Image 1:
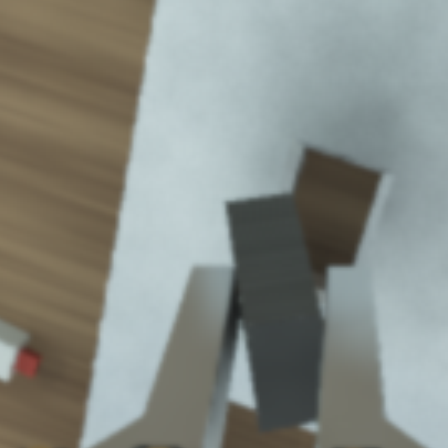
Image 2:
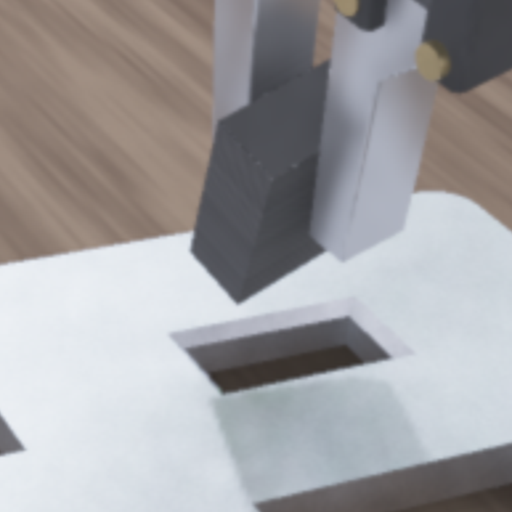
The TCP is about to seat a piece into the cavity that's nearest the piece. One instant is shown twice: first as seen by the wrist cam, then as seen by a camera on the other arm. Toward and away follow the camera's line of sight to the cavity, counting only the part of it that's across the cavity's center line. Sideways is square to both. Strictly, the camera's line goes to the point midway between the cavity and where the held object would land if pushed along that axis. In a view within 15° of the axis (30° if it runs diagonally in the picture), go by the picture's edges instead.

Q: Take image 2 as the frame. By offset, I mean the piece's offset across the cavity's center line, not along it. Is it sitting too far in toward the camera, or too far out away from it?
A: Too far out away from it
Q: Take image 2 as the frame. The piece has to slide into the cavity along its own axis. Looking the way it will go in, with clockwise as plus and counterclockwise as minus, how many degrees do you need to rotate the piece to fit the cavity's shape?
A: +16°
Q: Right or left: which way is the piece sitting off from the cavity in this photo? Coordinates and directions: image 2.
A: left
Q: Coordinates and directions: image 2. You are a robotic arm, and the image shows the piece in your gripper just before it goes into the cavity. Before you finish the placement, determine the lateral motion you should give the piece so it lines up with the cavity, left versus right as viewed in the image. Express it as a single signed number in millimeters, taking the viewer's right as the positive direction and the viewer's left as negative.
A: +3.3 mm
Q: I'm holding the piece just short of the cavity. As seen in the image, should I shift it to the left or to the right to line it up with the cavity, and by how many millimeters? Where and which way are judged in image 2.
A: To the right, 3.3 mm
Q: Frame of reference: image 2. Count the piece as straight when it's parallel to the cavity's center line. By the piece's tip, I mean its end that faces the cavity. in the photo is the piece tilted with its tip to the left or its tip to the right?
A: left
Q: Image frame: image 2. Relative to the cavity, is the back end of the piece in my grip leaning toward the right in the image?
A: Yes
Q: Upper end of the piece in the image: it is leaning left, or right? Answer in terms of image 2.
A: right
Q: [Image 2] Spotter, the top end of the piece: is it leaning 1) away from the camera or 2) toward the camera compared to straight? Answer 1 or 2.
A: 2
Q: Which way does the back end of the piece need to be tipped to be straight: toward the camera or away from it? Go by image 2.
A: The back end needs to be tipped away from the camera.
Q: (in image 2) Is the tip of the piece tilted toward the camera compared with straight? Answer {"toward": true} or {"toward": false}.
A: {"toward": false}
